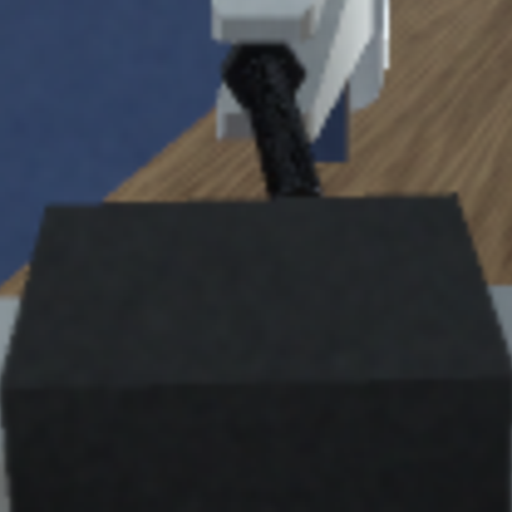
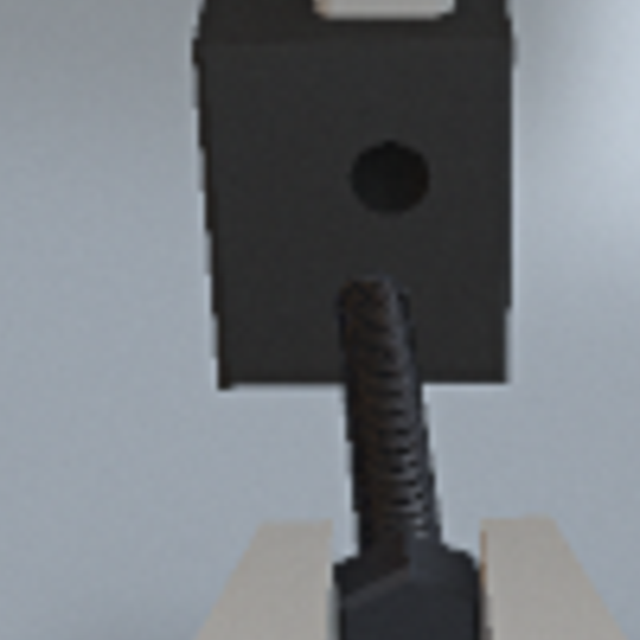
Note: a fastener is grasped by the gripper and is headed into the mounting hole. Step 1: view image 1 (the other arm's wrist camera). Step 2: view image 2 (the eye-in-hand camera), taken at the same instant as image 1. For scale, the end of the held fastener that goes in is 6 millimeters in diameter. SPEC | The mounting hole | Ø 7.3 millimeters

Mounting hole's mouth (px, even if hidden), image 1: (307,304)
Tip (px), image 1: (299,210)
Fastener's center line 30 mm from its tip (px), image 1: (268,91)
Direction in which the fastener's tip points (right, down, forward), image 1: [0.06, 0.45, -0.89]
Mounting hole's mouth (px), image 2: (390,178)
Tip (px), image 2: (371,301)
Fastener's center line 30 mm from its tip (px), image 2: (400,547)
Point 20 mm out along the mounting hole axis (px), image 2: (391,284)
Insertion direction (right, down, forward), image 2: [0.03, -0.51, 0.86]
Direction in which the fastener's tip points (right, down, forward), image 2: [-0.04, -0.58, 0.82]
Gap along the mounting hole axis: 23.0 mm
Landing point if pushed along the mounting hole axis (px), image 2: (372,176)
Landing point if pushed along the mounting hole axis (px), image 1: (310,319)
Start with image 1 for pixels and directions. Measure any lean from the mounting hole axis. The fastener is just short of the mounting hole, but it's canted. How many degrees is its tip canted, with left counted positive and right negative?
-4°
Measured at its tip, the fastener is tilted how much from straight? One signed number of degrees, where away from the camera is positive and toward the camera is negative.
+4°
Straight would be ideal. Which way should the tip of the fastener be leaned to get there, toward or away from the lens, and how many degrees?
Toward the lens, 4°
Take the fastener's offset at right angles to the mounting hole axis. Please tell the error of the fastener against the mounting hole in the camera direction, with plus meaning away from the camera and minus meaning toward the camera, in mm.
+1.6 mm
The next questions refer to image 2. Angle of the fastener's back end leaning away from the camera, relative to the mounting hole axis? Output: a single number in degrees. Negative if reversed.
5
